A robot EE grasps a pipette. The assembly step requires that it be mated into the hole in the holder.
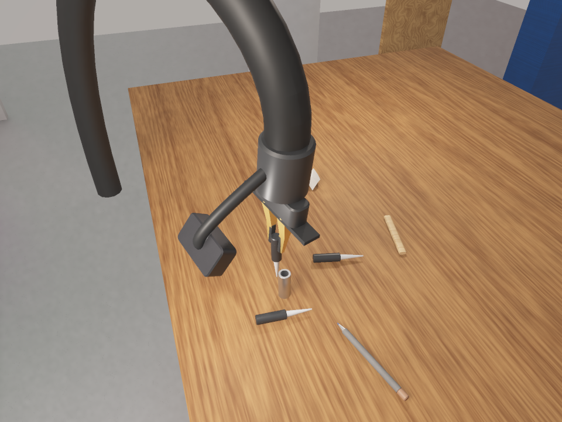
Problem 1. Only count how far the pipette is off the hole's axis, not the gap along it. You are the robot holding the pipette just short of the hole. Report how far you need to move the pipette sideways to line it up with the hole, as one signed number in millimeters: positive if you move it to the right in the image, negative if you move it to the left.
+10.8 mm

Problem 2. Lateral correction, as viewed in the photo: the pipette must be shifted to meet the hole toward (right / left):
Right

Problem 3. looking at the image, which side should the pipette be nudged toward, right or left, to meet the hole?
right

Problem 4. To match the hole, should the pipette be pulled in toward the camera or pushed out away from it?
Pushed out

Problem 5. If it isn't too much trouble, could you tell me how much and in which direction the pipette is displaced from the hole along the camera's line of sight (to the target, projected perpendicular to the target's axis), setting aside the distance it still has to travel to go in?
11.3 mm toward the camera

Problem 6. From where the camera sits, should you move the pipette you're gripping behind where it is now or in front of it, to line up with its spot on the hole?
Behind

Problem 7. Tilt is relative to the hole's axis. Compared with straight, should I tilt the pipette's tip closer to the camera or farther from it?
Closer to the camera.

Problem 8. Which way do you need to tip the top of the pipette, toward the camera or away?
away
